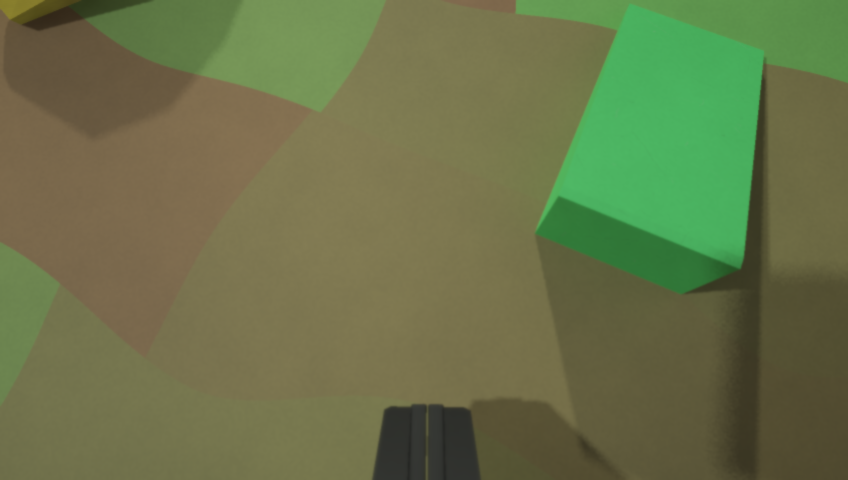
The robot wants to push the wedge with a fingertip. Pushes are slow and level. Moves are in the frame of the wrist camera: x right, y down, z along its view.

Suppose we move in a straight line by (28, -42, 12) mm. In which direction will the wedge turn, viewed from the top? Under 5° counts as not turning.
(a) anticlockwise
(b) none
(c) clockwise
c

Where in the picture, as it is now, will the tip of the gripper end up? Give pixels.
(583, 172)

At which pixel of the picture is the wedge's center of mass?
(654, 156)
